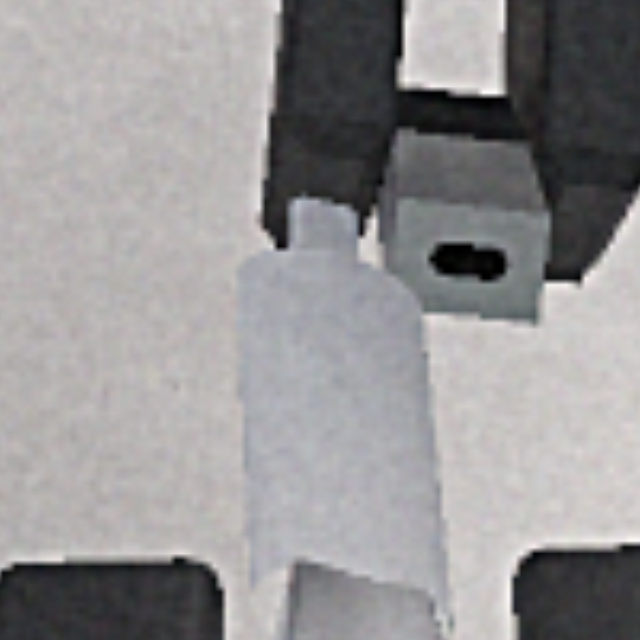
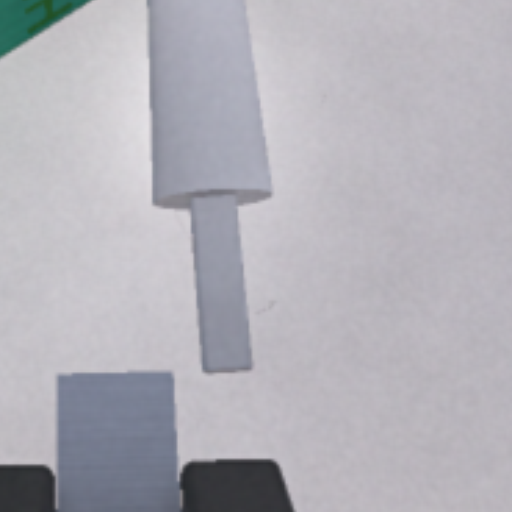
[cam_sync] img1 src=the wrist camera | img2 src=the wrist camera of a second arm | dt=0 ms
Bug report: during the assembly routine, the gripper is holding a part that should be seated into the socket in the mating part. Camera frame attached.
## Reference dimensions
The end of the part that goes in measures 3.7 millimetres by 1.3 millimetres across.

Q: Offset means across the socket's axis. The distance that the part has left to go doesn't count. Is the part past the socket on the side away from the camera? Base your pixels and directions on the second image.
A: No

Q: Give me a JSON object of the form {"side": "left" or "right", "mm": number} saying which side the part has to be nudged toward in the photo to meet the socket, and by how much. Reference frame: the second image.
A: {"side": "left", "mm": 8.1}
